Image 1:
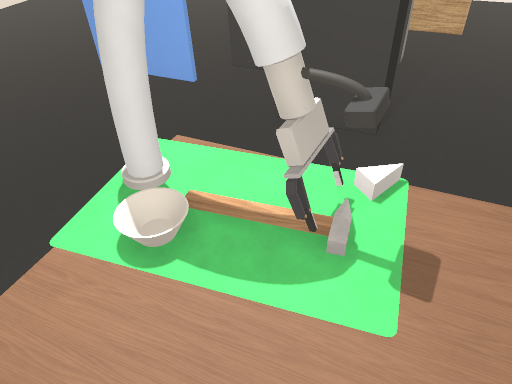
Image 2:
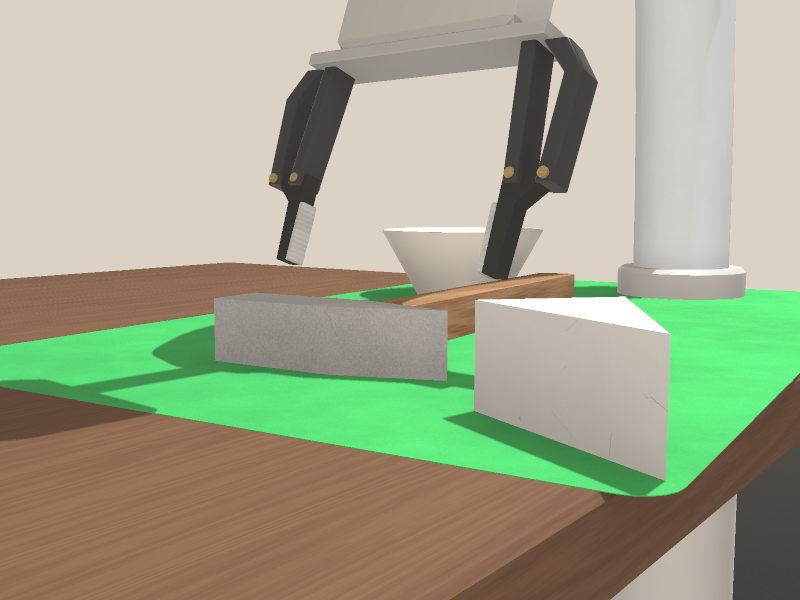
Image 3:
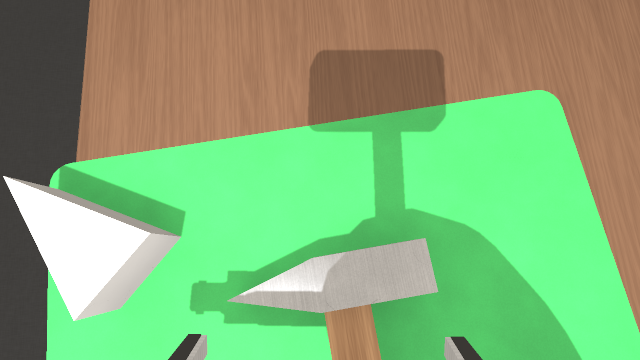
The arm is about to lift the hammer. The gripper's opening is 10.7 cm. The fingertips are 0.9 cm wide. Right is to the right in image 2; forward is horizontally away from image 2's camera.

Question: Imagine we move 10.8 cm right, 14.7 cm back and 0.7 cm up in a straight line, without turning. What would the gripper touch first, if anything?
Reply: Nothing
